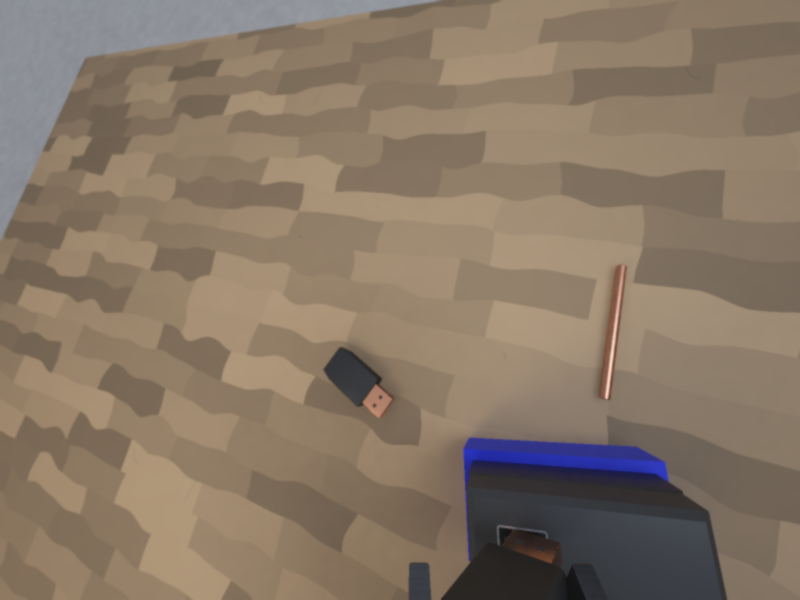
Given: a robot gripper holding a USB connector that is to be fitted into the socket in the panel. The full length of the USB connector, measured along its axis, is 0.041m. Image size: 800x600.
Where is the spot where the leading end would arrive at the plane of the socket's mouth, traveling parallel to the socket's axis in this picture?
[536, 540]
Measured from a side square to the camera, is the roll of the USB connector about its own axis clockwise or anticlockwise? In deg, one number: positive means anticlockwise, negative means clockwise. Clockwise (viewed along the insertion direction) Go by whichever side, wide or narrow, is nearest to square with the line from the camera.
30
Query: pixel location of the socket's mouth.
[522, 540]
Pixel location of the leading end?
[536, 544]
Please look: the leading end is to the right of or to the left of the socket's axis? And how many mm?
right, 3.6 mm
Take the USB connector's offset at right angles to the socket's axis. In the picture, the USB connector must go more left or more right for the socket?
More left
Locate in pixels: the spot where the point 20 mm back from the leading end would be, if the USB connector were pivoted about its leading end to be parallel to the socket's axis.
[547, 593]
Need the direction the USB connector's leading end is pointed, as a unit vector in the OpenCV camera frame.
[0.61, 0.13, 0.78]
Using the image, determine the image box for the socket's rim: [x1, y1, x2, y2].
[498, 526, 547, 553]
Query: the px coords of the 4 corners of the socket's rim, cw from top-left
[498, 526], [545, 533], [547, 553], [499, 546]
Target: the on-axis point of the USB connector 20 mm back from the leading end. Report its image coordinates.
[512, 589]
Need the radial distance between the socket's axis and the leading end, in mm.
3.6 mm
